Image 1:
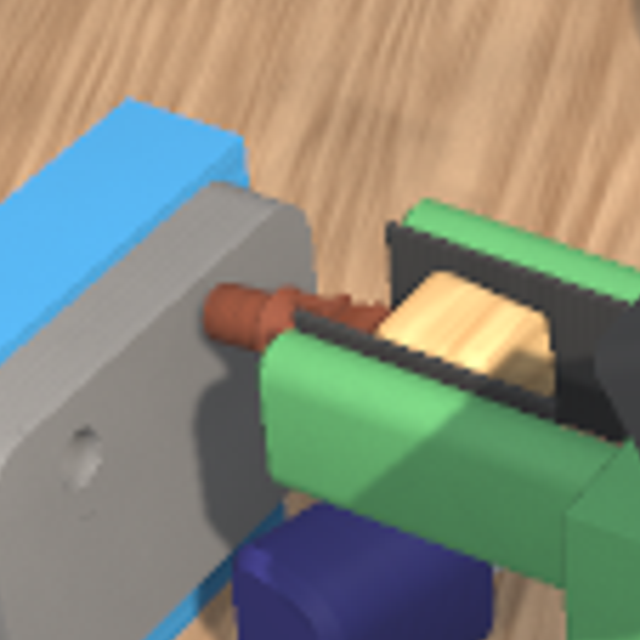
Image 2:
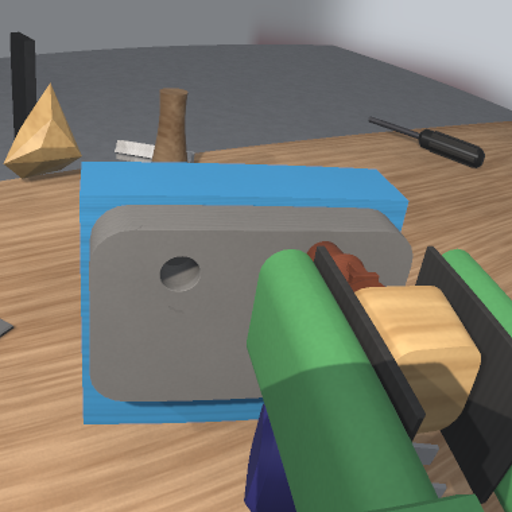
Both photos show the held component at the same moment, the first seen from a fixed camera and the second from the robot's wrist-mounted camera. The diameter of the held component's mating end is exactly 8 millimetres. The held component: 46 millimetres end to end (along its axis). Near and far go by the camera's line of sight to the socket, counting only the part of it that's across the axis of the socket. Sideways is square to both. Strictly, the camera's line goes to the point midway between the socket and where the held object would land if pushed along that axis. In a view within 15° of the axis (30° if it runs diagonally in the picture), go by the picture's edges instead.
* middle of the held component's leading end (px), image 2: (321, 258)
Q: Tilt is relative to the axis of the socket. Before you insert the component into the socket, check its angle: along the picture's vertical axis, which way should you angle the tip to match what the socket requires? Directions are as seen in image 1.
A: Up
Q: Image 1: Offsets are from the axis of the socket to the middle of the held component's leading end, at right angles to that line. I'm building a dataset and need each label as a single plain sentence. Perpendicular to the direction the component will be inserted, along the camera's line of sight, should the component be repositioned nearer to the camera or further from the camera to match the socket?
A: It should be repositioned nearer to the camera.
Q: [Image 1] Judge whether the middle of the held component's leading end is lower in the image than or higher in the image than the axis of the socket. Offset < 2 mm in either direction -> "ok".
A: higher
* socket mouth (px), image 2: (180, 274)
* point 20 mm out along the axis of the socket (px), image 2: (194, 336)
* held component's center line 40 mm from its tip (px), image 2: (410, 370)
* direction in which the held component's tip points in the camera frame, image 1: [-0.89, -0.26, 0.38]
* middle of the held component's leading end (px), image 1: (220, 311)
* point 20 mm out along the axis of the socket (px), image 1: (211, 509)
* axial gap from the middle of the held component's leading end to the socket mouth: 1.8 mm
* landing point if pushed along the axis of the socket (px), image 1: (208, 307)
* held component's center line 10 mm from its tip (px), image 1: (283, 327)
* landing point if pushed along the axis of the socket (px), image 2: (319, 253)
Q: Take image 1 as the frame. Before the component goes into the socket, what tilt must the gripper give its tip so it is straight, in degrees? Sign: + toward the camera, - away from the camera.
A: +4.5°
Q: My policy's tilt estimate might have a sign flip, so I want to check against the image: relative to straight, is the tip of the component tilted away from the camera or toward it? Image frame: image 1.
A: The tip is tilted away from the camera.
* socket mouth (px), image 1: (80, 459)
